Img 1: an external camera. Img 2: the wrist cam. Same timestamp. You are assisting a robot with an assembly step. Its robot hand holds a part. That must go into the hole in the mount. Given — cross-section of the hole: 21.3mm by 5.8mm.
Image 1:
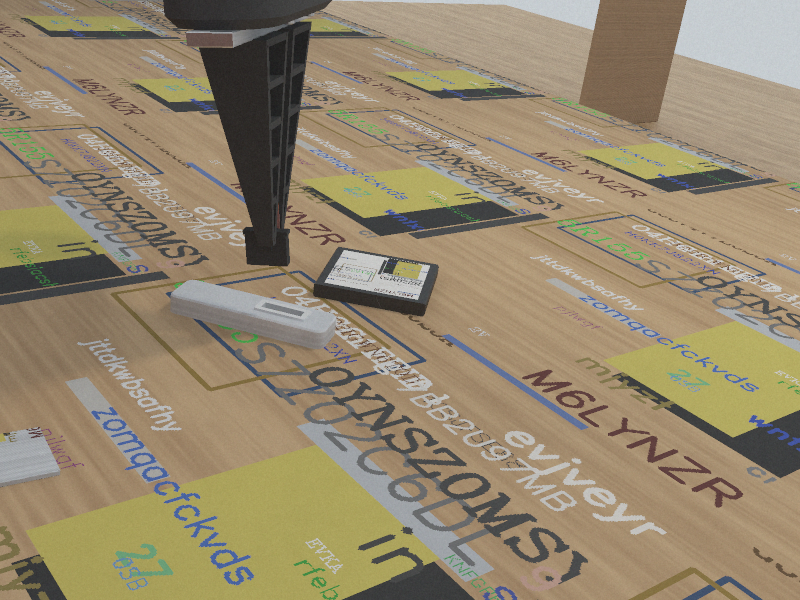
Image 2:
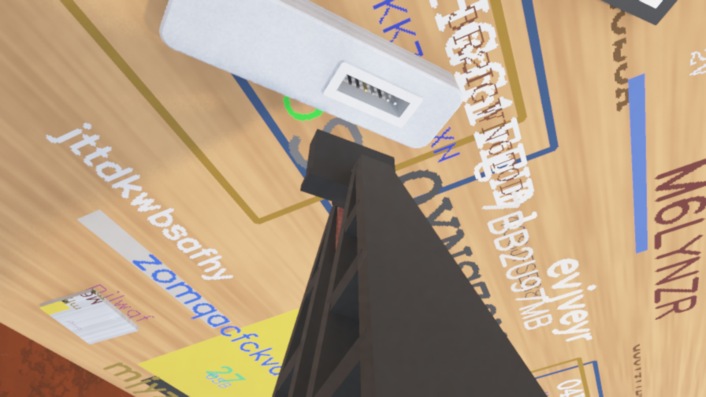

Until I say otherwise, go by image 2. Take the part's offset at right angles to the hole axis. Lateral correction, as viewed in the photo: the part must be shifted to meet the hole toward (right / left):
Right

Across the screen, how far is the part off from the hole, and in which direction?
8.5 mm to the left

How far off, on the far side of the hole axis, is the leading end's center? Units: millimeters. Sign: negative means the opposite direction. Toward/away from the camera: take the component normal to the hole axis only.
-2.8

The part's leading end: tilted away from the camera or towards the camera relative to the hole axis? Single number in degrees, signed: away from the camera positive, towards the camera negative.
5

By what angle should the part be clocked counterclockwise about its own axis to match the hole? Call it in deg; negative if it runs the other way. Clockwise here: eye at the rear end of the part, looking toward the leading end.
-6

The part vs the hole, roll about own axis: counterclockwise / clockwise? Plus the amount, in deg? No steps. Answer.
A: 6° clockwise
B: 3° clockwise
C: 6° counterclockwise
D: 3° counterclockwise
C

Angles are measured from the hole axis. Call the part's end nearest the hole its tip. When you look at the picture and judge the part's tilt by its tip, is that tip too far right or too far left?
The tip is too far right.

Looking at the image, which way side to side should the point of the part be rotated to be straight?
Left

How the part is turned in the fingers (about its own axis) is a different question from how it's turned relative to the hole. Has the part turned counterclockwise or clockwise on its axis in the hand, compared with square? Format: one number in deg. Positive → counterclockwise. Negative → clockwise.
0
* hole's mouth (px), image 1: (282, 309)
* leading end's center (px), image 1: (268, 264)
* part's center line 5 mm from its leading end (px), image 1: (267, 254)
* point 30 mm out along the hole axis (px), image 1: (287, 254)
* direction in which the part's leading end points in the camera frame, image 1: [0.01, 0.92, 0.39]
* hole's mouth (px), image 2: (374, 96)
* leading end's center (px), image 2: (352, 150)
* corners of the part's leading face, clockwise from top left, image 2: (317, 127), (394, 156), (385, 170), (309, 143)
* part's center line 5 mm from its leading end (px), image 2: (352, 162)
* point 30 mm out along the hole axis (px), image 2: (391, 166)
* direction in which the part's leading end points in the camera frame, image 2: [0.02, -0.66, 0.75]
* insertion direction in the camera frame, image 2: [-0.11, -0.70, 0.71]
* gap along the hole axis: 24.1 mm
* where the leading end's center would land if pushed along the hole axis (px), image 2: (342, 95)
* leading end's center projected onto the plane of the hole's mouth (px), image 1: (265, 308)
